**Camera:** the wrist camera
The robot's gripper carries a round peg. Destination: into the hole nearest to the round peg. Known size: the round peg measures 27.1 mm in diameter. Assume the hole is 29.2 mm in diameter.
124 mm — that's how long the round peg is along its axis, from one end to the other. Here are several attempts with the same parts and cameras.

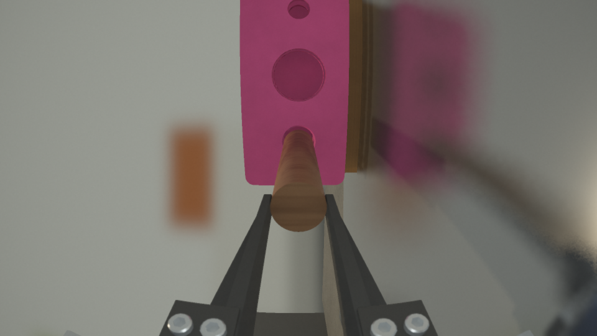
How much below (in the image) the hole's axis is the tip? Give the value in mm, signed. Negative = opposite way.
0.3

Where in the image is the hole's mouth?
(298, 141)

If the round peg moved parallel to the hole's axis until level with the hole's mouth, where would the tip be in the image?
(298, 142)

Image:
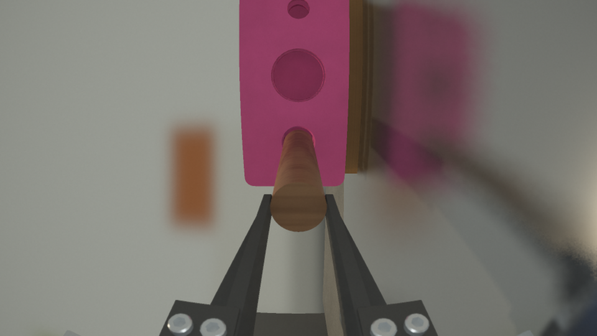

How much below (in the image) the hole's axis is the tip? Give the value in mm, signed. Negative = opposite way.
0.0

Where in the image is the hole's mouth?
(298, 142)

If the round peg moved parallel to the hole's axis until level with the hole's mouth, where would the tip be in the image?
(298, 142)

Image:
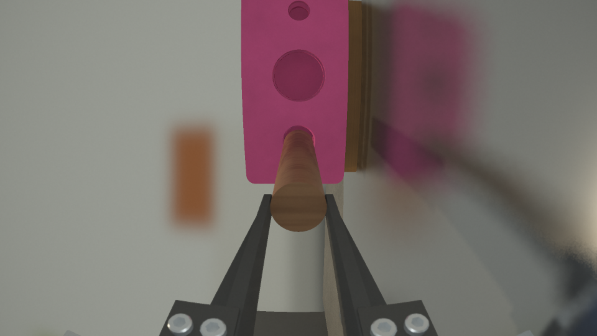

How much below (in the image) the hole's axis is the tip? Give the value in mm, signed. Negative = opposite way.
-0.2

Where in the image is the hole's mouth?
(298, 141)

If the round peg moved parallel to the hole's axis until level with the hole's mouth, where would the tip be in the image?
(298, 141)

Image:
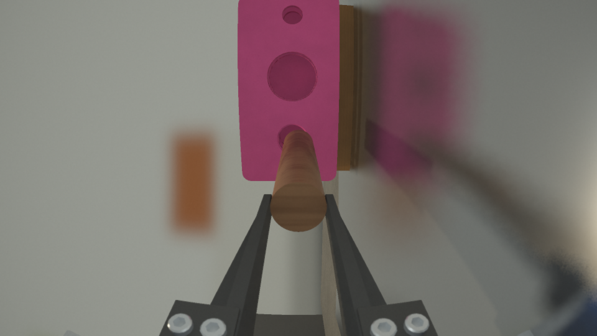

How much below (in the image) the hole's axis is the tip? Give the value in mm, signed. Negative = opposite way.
-0.3

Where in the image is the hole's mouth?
(292, 139)

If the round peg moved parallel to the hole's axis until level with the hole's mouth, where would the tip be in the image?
(298, 139)

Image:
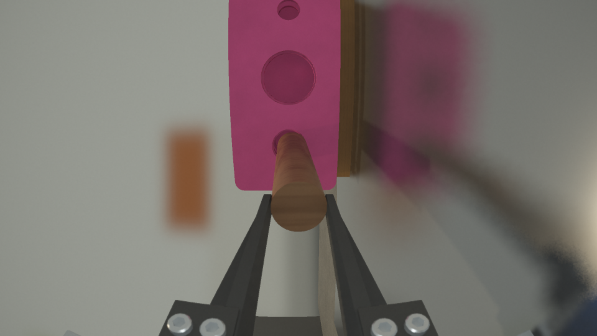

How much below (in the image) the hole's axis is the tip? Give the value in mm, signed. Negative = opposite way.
0.1

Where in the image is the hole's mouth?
(289, 146)

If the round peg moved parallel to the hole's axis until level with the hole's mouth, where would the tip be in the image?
(292, 146)

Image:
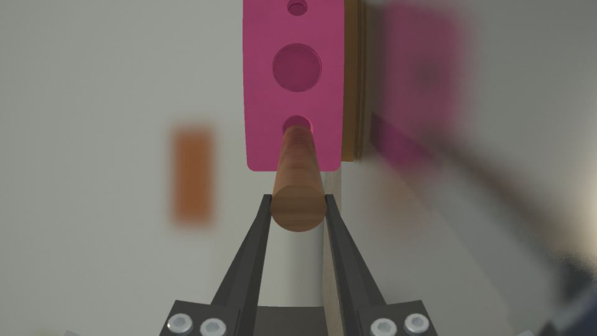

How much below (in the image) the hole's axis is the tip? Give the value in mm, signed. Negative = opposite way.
2.8

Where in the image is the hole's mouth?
(297, 129)

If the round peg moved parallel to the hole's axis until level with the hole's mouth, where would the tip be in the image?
(298, 132)

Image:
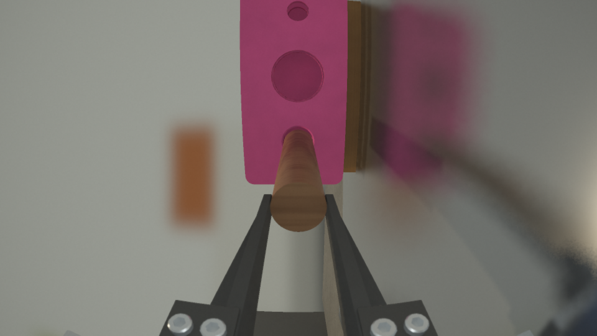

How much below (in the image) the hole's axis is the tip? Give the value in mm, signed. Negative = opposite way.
-0.9

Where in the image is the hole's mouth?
(297, 141)

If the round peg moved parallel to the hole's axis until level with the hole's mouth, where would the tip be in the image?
(298, 140)

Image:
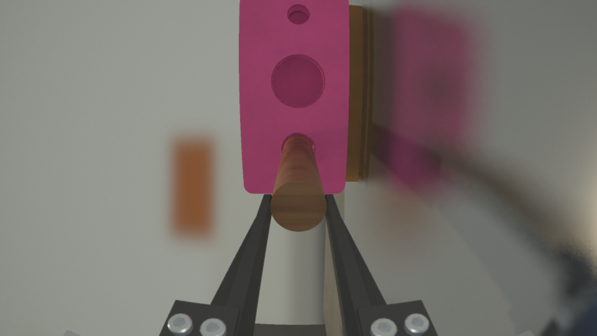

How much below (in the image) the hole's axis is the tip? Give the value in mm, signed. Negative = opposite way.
0.0

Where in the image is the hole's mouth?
(298, 149)

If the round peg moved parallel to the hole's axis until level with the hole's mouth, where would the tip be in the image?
(298, 149)
